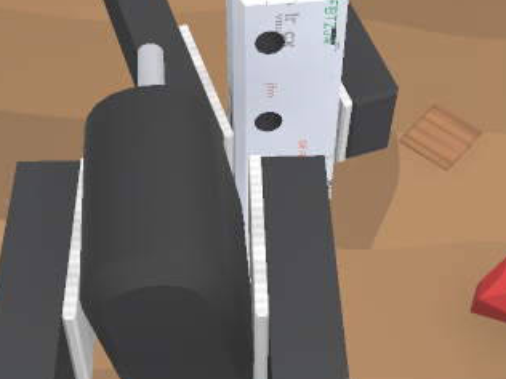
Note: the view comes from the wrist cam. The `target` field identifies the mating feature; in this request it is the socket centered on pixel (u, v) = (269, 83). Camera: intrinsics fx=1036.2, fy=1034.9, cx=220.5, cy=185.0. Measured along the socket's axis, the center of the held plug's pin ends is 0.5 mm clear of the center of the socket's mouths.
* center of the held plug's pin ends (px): x=164, y=91
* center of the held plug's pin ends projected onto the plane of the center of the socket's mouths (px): x=164, y=89
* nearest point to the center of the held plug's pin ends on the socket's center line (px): x=269, y=85
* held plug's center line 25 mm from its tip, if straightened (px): x=169, y=199
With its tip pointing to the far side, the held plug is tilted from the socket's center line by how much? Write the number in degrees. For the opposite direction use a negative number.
0
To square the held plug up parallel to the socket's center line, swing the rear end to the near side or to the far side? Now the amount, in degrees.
0 degrees
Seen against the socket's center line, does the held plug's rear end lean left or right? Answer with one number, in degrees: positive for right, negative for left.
0
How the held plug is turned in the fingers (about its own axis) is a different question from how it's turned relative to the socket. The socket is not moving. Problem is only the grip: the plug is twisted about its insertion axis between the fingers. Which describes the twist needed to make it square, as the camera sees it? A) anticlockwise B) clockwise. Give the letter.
B
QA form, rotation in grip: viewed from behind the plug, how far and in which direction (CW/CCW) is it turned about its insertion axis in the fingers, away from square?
11° CCW
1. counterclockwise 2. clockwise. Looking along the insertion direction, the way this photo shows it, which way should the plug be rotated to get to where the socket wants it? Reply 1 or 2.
2
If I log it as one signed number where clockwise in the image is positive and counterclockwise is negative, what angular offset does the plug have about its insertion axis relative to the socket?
-11°
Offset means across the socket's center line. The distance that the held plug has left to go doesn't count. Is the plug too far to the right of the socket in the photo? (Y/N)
N
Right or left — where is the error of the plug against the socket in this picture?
Left
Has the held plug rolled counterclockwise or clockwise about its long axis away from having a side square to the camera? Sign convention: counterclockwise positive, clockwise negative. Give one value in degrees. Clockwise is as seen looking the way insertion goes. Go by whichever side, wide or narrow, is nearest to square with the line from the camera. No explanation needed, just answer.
12
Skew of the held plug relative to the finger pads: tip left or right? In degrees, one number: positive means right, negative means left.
-3
